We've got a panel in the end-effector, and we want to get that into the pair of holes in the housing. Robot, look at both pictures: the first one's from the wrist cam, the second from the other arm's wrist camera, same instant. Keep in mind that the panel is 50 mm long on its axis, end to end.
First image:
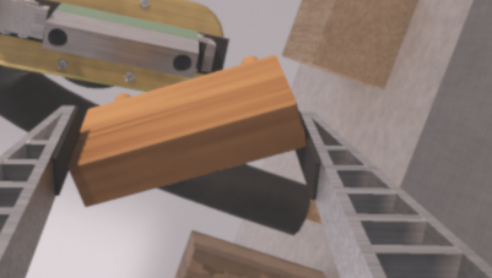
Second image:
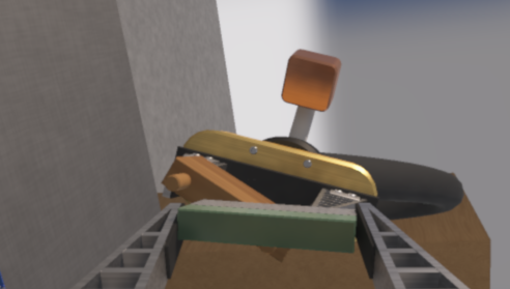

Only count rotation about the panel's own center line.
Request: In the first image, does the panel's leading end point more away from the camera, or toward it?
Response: Away
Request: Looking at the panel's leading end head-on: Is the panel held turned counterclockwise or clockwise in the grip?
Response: Clockwise
